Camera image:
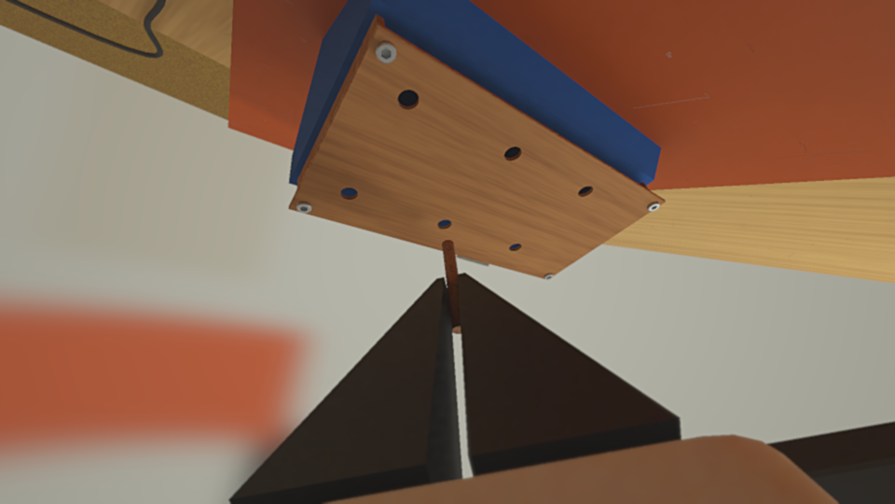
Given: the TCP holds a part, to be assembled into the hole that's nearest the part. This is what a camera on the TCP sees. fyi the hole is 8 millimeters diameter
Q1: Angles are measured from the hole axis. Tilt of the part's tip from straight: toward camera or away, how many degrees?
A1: Away, 9.4°
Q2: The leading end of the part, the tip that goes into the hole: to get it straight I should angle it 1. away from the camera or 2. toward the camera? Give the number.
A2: 2
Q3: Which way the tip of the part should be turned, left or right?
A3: It should be turned to the left.
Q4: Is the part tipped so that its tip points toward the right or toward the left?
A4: Its tip points toward the right.
